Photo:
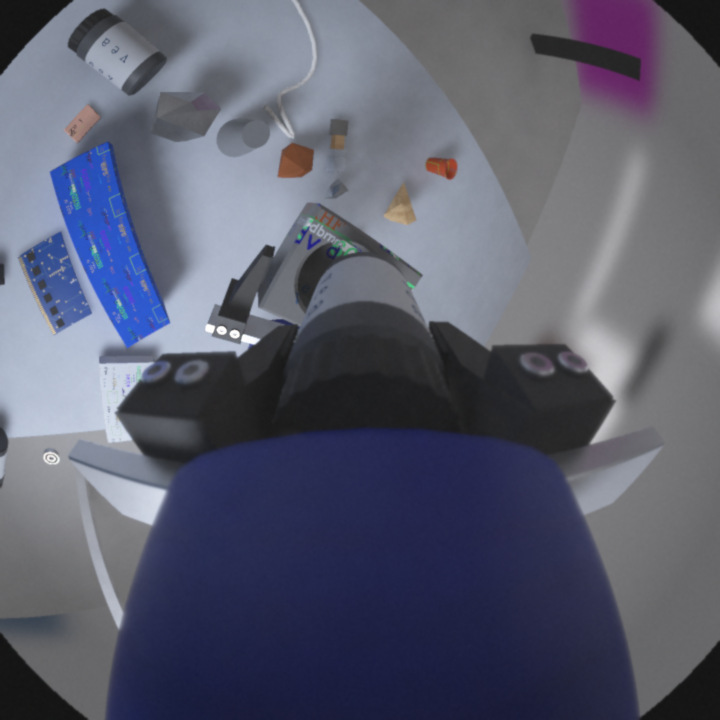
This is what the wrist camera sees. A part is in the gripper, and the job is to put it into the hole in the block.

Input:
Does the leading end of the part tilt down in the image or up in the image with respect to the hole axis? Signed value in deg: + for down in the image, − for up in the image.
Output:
-1

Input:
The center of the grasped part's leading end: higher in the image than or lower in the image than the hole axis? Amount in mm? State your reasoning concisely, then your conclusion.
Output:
Leading end at [362, 294], hole at [341, 283]
Gap along the axis ≈ 21.6 mm
Pushed straight in, it lands at [348, 281]
Its miss has a component of 1.7 px up in the image
Scale that way ≈ 1.87 px/mm
Offset = 1.7 / 1.87 = 0.9 mm
So: higher, 0.9 mm

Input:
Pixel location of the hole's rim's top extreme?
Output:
[340, 241]

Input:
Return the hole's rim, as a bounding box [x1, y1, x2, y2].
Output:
[298, 241, 381, 323]

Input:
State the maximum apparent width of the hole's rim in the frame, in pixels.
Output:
86 px

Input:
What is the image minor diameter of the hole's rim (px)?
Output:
78 px

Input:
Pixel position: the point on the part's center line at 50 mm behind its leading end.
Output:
[364, 357]

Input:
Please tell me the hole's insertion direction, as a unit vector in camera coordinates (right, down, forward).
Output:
[-0.34, -0.50, 0.80]

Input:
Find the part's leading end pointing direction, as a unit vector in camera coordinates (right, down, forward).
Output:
[-0.01, -0.54, 0.84]

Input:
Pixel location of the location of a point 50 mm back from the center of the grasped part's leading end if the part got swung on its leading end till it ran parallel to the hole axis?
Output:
[419, 350]
